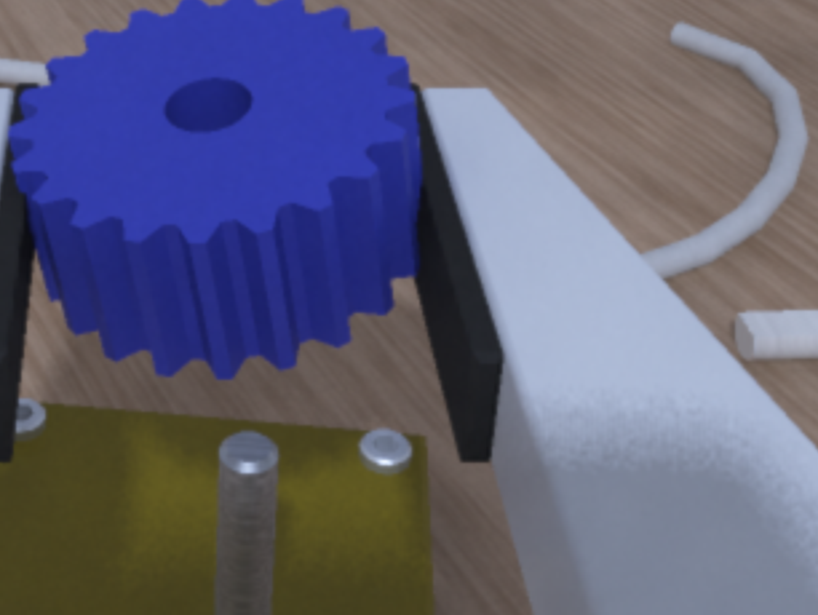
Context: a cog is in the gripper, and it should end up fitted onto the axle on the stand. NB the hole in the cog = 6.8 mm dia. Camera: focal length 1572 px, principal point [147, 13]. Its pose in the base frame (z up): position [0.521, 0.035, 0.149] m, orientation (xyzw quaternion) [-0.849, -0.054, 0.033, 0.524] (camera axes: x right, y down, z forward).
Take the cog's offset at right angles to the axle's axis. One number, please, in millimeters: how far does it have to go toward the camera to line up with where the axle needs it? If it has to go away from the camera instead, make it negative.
+1 mm
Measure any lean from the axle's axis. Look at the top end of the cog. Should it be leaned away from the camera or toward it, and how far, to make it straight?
Away from the camera, 7 degrees
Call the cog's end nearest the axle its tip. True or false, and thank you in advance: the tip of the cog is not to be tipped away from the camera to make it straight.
True
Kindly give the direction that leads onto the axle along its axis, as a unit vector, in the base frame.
[0.00, 0.00, -1.00]
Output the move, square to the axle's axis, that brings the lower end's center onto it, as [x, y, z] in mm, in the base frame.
[2.1, -1.3, 0.0]
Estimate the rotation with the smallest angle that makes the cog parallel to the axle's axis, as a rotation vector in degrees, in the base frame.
[-8, 9, 0]
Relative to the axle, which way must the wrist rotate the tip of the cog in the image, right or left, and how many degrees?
Left, 9 degrees
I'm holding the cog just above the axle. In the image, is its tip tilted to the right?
Yes
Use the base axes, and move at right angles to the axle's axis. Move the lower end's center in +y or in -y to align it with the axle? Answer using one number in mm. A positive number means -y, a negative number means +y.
1
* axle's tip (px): [249, 446]
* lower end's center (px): [232, 235]
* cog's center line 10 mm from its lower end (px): [214, 138]
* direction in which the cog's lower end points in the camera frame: [0.17, 0.82, 0.54]
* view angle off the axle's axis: 48 deg
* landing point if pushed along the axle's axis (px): [226, 434]
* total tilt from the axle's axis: 12 deg
